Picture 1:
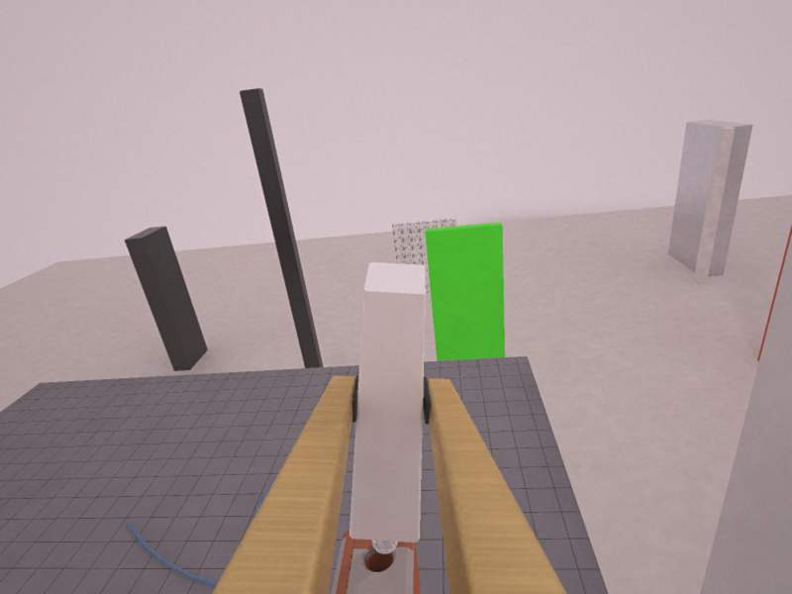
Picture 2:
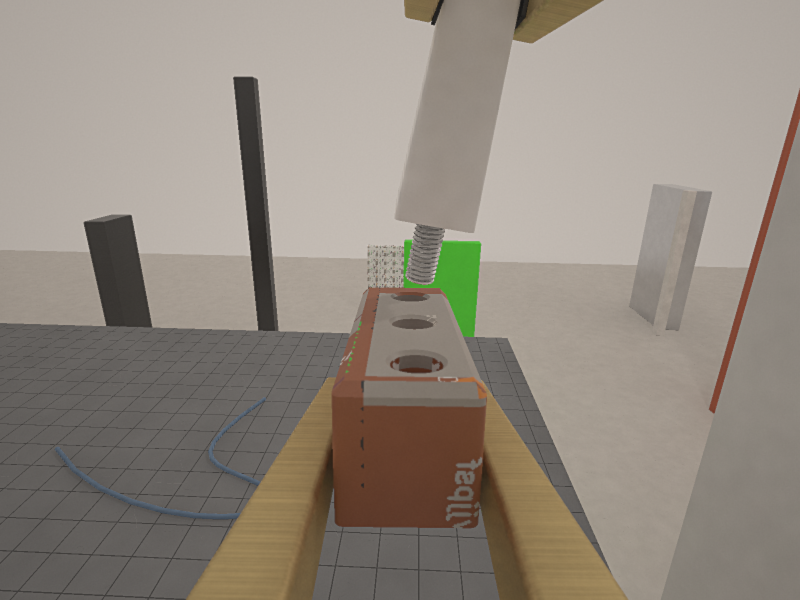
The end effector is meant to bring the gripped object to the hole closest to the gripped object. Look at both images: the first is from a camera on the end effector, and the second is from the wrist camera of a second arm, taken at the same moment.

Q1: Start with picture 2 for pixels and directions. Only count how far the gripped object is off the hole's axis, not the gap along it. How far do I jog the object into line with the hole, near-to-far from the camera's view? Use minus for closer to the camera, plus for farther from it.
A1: -1.8 mm
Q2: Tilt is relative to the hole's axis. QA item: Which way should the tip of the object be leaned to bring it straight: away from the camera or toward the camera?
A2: The tip should be leaned 12° toward the camera.
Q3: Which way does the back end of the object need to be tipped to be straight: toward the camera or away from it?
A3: The back end needs to be tipped away from the camera.
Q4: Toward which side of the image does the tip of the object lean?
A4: Left
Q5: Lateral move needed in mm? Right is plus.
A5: -2.9 mm
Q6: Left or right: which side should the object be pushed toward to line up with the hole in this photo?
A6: left
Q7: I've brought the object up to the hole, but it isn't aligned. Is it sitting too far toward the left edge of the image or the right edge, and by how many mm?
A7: The right edge, 2.9 mm
